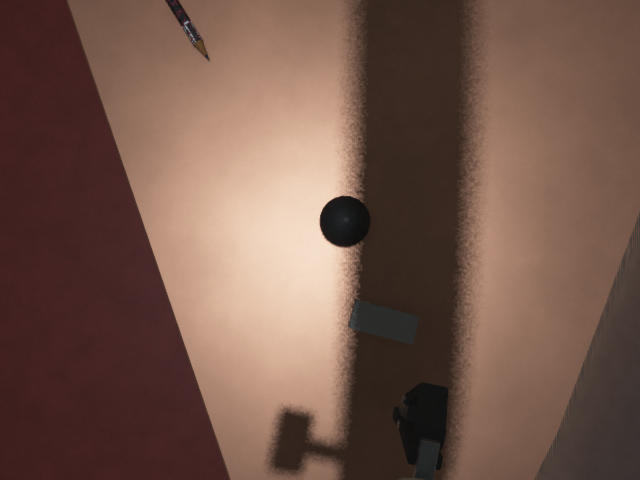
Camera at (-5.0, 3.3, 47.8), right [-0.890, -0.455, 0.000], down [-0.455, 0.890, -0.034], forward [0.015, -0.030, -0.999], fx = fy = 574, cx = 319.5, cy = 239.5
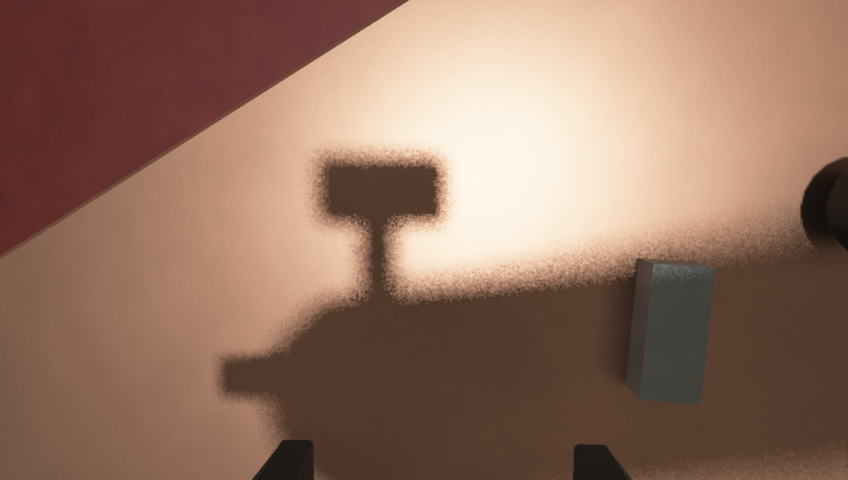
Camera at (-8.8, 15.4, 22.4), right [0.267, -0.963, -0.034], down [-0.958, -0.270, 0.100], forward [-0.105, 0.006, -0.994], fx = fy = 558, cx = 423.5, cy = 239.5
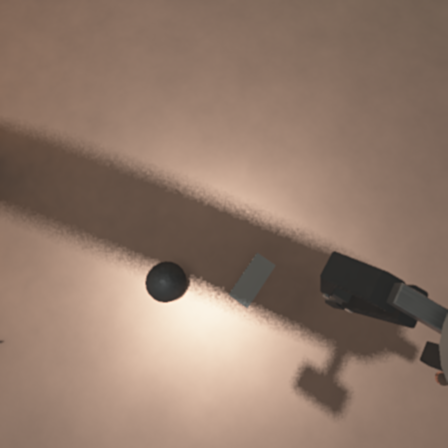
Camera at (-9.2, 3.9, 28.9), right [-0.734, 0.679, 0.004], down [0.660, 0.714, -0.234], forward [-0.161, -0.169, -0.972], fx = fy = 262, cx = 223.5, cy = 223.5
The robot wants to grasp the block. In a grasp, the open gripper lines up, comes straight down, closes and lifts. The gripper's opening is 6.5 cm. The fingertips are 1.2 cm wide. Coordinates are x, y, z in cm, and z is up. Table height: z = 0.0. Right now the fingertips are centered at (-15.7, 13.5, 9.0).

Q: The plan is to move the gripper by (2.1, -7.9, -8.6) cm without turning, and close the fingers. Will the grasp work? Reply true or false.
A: true

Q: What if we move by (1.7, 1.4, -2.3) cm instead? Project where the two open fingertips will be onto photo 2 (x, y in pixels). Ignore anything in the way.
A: (299, 360) and (524, 362)

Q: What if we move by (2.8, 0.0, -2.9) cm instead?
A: (359, 335) and (577, 337)
